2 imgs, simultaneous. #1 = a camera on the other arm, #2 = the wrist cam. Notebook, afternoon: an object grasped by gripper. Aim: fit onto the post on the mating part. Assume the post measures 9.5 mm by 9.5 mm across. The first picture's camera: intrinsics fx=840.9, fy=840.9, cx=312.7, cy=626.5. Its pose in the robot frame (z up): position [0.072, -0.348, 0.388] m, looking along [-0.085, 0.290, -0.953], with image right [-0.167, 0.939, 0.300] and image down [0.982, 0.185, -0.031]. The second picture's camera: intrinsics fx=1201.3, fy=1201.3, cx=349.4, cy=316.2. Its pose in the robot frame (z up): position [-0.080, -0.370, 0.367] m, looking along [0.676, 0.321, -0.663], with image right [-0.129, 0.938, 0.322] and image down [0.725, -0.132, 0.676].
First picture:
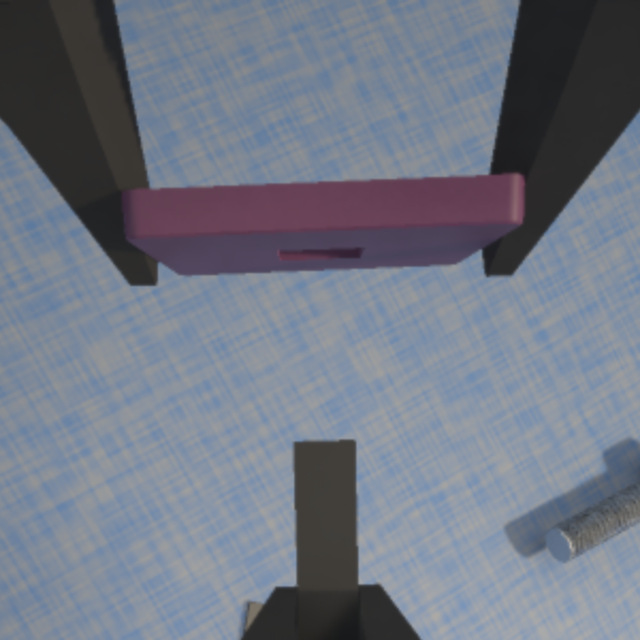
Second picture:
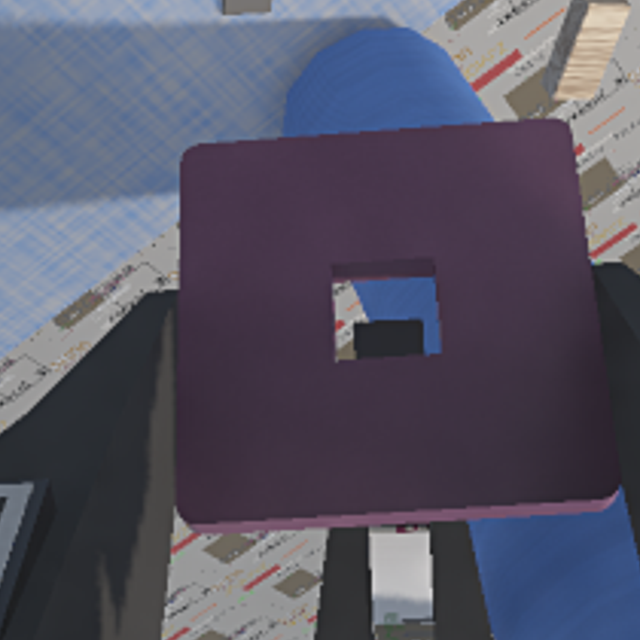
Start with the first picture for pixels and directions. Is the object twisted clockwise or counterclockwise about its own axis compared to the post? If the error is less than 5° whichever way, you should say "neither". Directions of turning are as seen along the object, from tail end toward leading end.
neither
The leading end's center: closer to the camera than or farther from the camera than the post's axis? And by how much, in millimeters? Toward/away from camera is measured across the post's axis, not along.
Closer, 13.2 mm
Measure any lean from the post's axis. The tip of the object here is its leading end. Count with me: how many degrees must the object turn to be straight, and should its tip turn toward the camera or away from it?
11 degrees, toward the camera.
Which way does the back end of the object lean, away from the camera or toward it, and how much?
Toward the camera, 11 degrees.
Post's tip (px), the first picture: (324, 443)
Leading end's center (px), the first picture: (320, 254)
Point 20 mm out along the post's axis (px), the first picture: (321, 311)
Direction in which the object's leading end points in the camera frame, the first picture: [0.04, 0.95, 0.30]
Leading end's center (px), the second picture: (386, 326)
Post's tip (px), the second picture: (389, 348)
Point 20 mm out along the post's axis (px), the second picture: (383, 257)
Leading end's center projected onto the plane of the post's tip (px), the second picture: (393, 433)
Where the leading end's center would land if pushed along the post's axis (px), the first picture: (325, 433)
